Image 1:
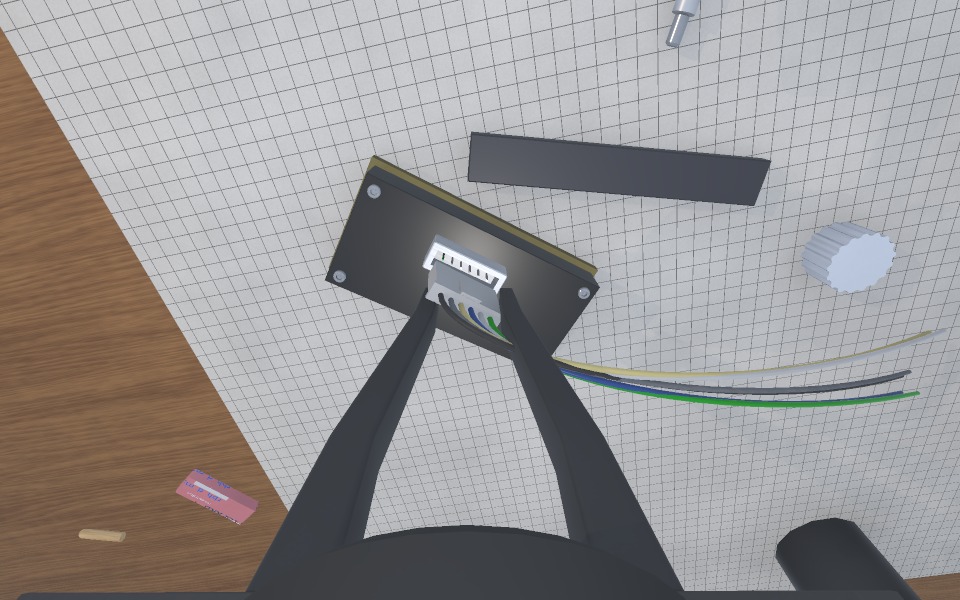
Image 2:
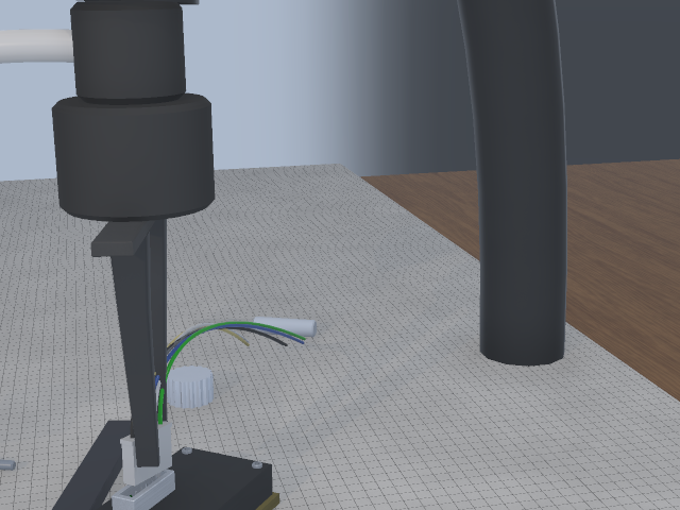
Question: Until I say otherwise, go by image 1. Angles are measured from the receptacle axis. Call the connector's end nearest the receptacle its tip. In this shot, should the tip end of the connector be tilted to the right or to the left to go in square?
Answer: It should be tilted to the right.
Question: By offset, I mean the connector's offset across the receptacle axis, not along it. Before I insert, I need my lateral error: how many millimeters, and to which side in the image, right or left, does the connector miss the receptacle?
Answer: 1.1 mm, left
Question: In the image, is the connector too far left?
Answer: Yes
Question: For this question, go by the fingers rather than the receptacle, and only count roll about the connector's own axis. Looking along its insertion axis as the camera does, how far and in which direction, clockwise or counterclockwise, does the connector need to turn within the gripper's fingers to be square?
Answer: It needs to turn 30° counterclockwise in the fingers.
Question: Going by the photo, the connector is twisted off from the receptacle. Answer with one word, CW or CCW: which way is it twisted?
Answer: CW
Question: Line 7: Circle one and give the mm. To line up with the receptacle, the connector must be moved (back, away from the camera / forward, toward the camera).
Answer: Forward, toward the camera, 2.7 mm
